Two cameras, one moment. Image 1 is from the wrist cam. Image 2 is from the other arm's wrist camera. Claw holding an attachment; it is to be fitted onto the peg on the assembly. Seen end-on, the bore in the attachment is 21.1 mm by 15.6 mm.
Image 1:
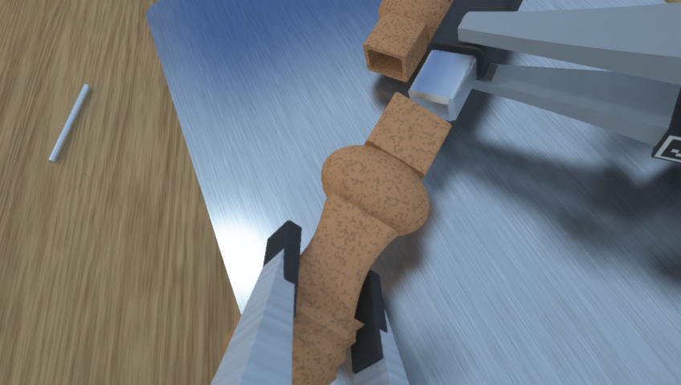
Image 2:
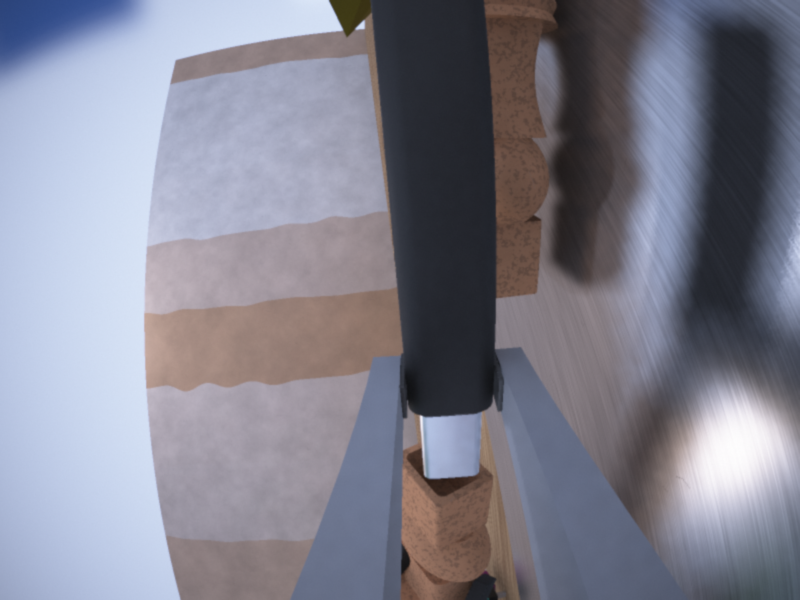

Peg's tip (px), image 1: [430, 108]
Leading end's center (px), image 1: [416, 118]
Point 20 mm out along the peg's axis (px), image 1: [410, 146]
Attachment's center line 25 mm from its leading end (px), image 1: [388, 166]
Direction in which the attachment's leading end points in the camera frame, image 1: [0.49, -0.83, 0.26]
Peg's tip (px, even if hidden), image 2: [449, 455]
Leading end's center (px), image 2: [442, 466]
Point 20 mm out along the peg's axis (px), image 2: [450, 496]
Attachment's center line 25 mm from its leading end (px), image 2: [442, 512]
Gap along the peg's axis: 7.5 mm
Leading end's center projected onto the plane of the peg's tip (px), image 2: [442, 449]
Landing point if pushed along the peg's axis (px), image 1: [423, 104]
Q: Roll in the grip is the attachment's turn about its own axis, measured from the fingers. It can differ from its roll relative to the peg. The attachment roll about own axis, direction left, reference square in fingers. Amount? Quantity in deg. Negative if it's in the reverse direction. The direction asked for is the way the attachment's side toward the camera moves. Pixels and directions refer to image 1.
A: 25
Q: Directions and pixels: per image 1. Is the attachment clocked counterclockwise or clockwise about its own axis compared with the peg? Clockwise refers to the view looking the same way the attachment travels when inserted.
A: Clockwise
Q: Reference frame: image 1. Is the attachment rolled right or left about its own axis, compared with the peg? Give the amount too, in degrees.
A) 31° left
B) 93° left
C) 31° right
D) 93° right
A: C
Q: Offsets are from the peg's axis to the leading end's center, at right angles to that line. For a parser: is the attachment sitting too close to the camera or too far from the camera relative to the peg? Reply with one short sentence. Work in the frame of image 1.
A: It is too close to the camera.
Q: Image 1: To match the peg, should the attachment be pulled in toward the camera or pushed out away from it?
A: Pushed out
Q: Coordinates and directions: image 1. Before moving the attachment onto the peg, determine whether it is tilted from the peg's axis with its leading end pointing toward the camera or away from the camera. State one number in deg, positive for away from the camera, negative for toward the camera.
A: 1
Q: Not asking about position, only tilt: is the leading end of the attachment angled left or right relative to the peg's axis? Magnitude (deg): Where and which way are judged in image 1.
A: Right, 1°
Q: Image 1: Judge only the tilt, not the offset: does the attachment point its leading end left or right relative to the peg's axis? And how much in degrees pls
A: Right, 1°
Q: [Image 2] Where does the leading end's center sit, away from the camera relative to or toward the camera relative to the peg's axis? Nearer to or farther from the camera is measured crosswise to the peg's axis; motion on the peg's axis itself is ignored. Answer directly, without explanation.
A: Away
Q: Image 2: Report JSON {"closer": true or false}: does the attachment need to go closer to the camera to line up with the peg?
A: {"closer": true}
